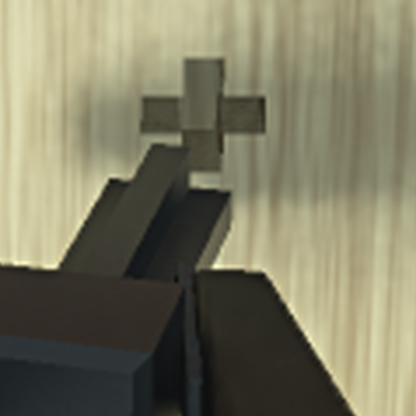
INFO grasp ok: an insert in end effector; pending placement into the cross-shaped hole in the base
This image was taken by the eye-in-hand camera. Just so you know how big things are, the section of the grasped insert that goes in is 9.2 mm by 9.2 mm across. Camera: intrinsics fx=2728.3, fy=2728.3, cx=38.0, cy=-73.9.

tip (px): [170, 202]
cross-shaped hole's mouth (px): [203, 115]
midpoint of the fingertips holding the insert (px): [66, 303]
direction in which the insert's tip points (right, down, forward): [0.26, -0.31, 0.91]
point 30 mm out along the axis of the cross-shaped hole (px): [229, 294]
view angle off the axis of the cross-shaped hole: 23°
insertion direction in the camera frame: [0.00, -0.33, 0.95]

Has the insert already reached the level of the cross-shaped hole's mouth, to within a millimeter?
no
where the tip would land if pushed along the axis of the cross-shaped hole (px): [165, 155]

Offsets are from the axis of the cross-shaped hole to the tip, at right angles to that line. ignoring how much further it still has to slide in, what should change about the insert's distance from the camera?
make it closer

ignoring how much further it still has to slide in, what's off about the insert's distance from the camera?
it's too far

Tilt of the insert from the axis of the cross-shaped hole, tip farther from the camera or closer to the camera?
farther

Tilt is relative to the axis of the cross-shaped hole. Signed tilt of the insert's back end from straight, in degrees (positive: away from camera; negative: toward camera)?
-2°

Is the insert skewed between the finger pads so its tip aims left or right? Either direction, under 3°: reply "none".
right
